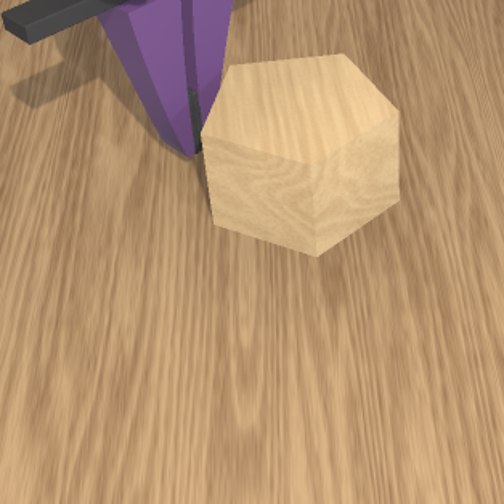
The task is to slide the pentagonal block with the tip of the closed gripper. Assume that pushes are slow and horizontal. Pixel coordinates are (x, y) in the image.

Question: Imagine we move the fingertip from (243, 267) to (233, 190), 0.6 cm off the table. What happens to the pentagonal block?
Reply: It slides, and turns clockwise by about 30° (seen from above).

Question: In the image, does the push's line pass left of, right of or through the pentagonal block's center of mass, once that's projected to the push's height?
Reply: Left of it

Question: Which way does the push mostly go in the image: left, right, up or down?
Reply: up
